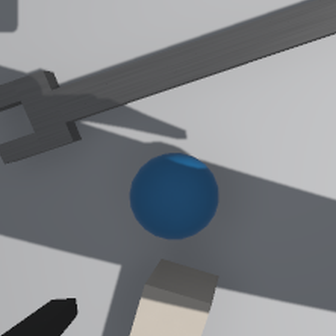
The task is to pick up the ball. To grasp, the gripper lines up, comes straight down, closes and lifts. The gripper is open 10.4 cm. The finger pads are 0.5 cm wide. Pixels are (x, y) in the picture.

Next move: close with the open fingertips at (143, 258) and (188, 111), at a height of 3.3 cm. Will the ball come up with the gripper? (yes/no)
yes
